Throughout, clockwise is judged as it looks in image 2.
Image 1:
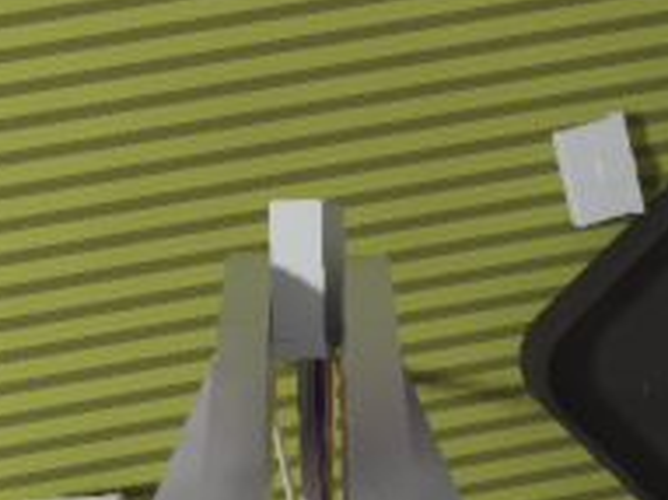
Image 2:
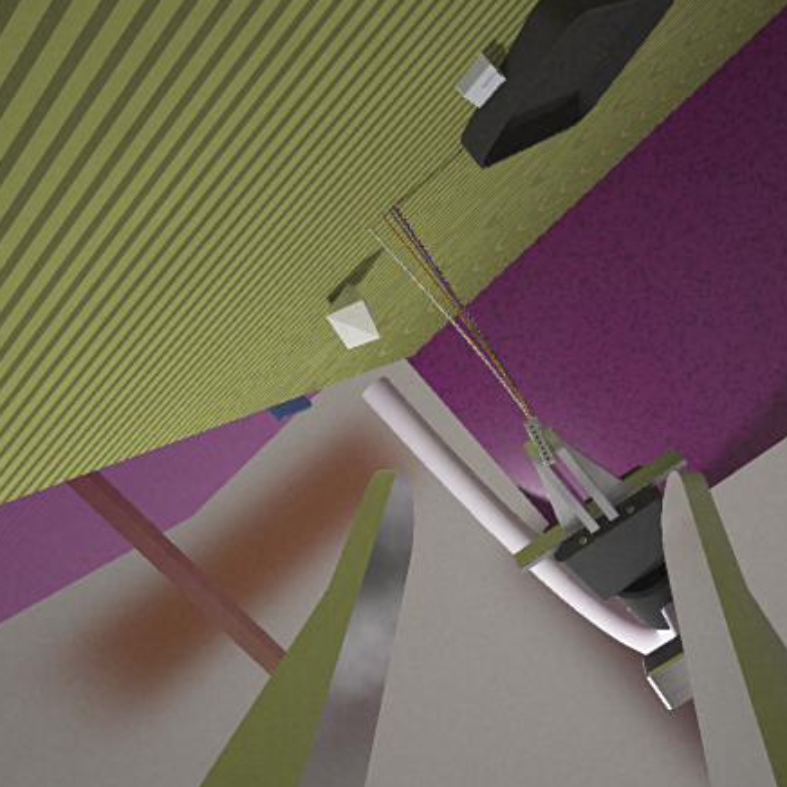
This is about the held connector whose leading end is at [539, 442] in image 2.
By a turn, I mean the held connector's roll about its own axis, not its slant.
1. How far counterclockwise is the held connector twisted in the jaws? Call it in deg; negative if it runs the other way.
-7.8
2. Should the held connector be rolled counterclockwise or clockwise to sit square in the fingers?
counterclockwise
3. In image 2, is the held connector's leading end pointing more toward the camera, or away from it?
toward
